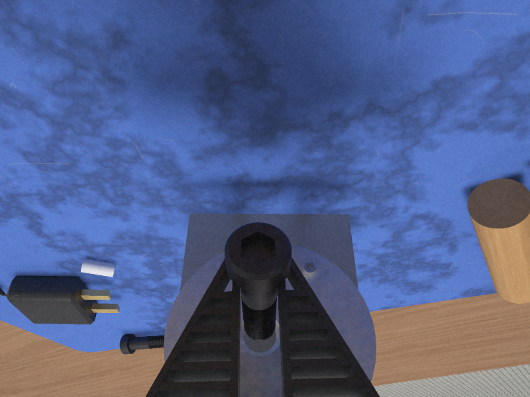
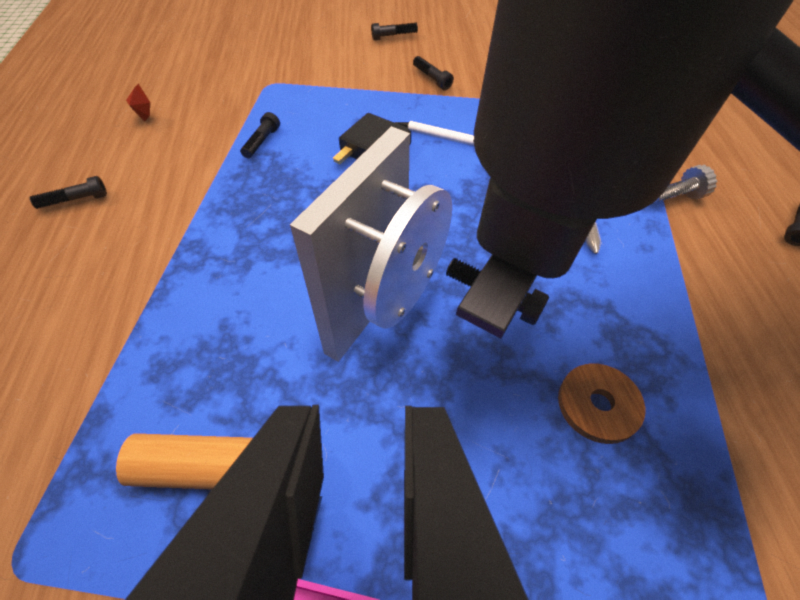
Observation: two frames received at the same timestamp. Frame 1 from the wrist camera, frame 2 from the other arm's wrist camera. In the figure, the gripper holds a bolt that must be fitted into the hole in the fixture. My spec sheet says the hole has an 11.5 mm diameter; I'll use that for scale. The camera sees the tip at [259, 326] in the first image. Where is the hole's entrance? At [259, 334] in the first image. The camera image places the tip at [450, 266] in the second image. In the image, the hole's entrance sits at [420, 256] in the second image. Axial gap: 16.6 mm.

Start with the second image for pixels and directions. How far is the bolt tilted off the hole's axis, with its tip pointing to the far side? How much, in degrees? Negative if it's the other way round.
-2
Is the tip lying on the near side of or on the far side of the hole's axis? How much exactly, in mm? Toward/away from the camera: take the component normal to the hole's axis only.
Near side, 3 mm
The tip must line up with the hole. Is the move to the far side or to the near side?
Far side
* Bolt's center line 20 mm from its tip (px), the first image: [259, 298]
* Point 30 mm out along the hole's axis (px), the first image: [259, 299]
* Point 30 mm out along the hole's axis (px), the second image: [474, 281]
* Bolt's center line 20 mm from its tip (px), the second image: [488, 284]
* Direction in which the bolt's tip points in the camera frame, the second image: [-0.85, -0.45, 0.28]
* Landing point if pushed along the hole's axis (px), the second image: [420, 252]
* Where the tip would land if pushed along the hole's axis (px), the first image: [260, 343]
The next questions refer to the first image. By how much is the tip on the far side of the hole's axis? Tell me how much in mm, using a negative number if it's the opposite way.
-3
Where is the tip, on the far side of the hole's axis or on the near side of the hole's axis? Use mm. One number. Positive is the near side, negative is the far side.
3
